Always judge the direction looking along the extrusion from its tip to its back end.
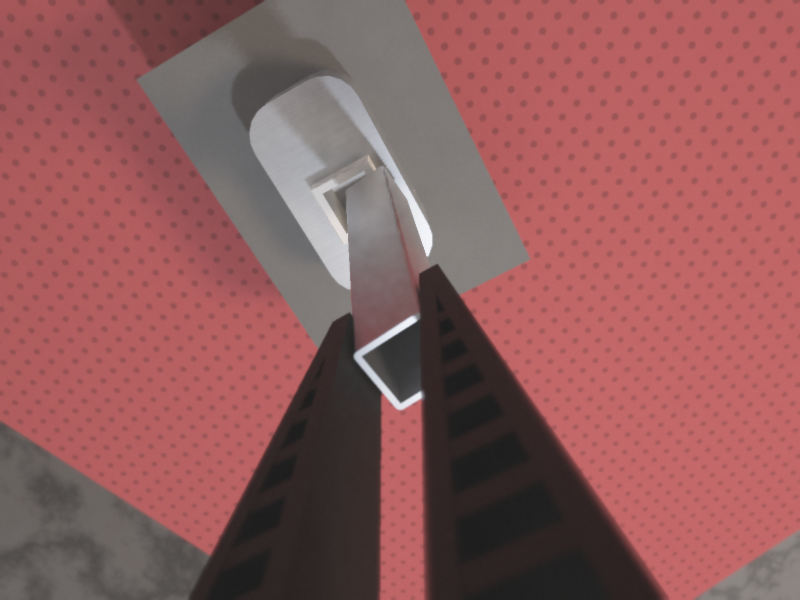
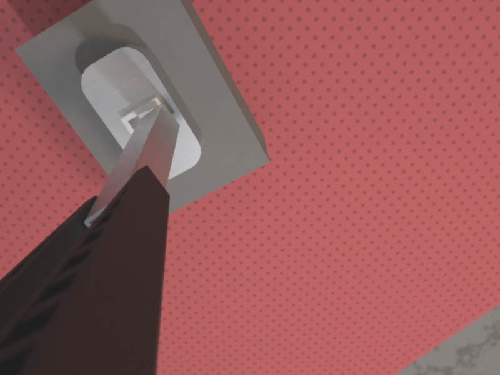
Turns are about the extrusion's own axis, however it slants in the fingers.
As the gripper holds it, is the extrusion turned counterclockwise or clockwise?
clockwise

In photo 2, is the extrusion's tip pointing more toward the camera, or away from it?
away
